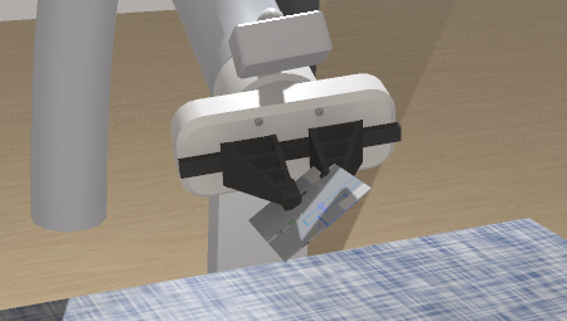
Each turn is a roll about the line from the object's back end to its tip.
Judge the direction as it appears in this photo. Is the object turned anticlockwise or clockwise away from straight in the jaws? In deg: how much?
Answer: anticlockwise, 30.2°
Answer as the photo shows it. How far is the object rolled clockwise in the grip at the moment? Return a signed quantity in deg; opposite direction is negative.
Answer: -30.2
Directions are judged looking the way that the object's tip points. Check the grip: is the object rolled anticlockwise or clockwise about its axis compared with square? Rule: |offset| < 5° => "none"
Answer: clockwise
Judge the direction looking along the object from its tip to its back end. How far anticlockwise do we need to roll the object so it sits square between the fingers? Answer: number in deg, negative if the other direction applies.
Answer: -30.2
